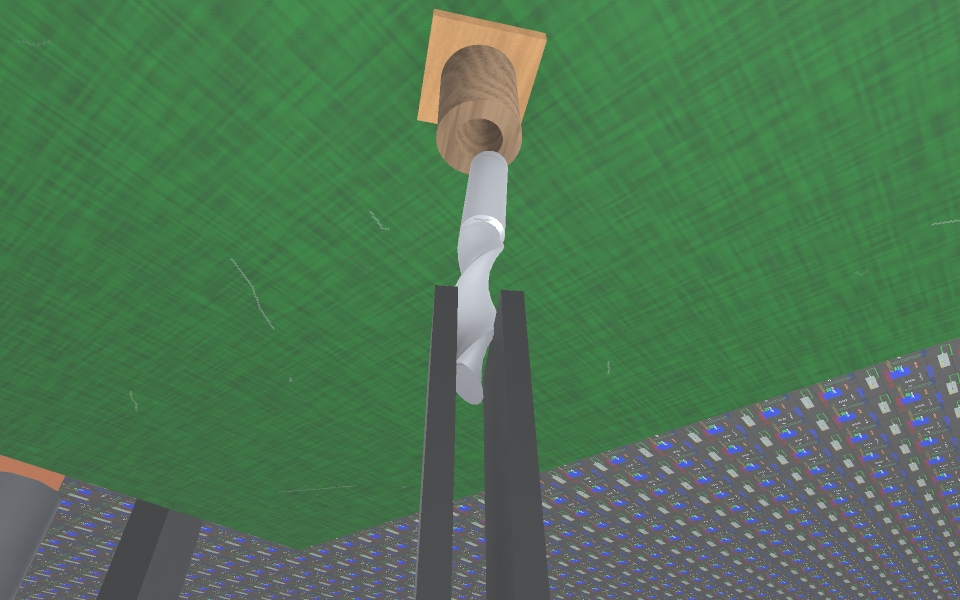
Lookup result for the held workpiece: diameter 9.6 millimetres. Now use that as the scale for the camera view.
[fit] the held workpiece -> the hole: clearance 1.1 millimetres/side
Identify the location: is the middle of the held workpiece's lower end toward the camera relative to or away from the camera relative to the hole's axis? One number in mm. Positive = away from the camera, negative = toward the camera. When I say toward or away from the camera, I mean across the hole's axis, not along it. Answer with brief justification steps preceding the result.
Leading end at [489, 166], hole at [479, 139]
Gap along the axis ≈ 0.9 mm
Pushed straight in, it lands at [489, 164]
Its miss has a component of 25.3 px away from the camera
Scale that way ≈ 3.39 px/mm
Offset = 25.3 / 3.39 = 7.5 mm
Final answer: 7.5

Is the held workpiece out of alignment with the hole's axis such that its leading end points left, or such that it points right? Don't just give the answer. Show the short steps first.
Leading end at [489, 166]
50 mm back along its center line: [477, 281]
If it were straight, that would be at [494, 316]
The difference has a component of 16.1 px left
At about 5.19 px/mm, that's 16.1 / 5.19 = 3.1 mm
Its tail end leans asin(3.1 / 50) = 4° that way, so its leading end points right
Final answer: right

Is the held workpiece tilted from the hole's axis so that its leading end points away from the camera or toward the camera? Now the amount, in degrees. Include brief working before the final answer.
Leading end at [489, 166]
50 mm back along its center line: [477, 281]
If it were straight, that would be at [494, 316]
The difference has a component of 31.4 px toward the camera
At about 3.44 px/mm, that's 31.4 / 3.44 = 9.1 mm
Its tail end leans asin(9.1 / 50) = 10° that way, so its leading end points away from the camera
Final answer: 10 degrees away

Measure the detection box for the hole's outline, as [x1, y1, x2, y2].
[455, 118, 502, 159]

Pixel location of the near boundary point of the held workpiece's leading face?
[489, 152]

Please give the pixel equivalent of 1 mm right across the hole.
4.0

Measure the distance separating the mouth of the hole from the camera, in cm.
14.5 cm

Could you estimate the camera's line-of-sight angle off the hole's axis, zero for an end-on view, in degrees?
33

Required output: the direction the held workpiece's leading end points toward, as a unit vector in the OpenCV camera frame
[0.07, -0.61, 0.79]

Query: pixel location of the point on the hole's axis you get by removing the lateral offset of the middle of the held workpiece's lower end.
[479, 141]

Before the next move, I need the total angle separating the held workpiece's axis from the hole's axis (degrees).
11
